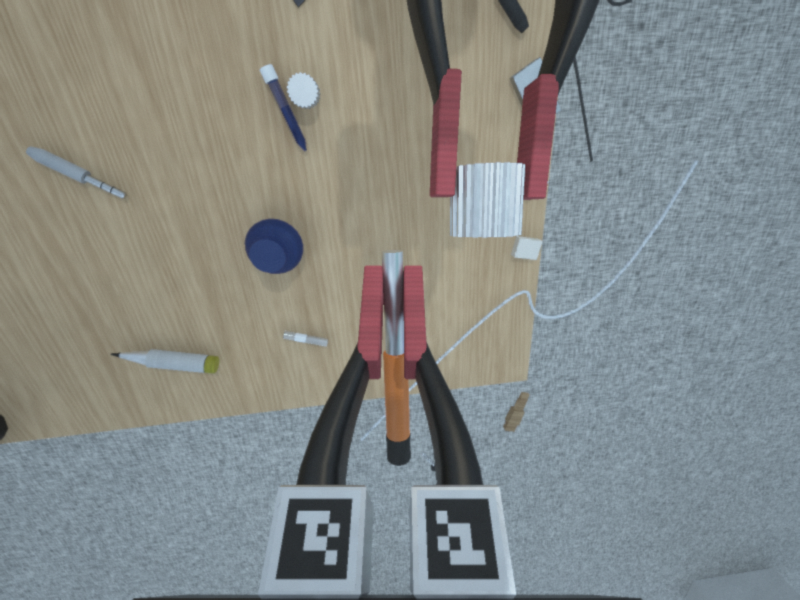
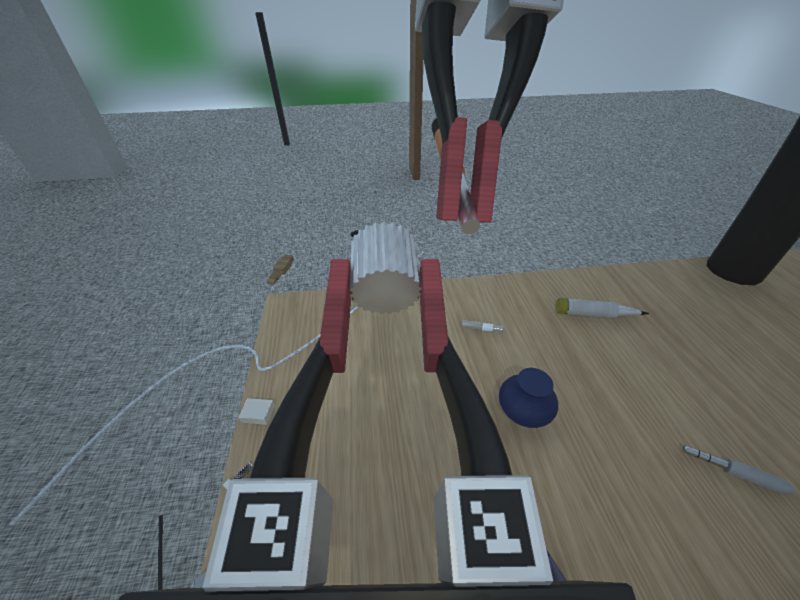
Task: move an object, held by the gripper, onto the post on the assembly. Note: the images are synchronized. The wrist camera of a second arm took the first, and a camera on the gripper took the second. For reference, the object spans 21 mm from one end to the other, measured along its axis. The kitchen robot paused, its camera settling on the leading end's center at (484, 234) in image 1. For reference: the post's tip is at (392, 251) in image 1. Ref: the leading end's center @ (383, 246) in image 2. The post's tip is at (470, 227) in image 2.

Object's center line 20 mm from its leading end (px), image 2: (385, 291)
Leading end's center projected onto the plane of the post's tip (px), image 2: (383, 240)
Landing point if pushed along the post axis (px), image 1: (484, 245)
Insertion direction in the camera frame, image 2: [-0.07, -0.77, 0.63]
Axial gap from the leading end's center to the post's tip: 0.0036 m
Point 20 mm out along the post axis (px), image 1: (389, 184)
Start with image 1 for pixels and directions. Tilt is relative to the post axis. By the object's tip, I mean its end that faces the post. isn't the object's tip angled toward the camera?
yes
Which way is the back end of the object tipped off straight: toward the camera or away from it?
The back end is tipped away from the camera.
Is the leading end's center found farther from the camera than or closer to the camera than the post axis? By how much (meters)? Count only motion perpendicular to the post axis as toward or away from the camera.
Farther, 0.0105 m
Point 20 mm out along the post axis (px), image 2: (482, 267)
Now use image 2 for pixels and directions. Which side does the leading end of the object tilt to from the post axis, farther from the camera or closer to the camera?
Closer
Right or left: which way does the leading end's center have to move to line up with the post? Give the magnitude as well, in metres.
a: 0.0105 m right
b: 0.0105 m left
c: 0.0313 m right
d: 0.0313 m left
c
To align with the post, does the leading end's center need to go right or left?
Right
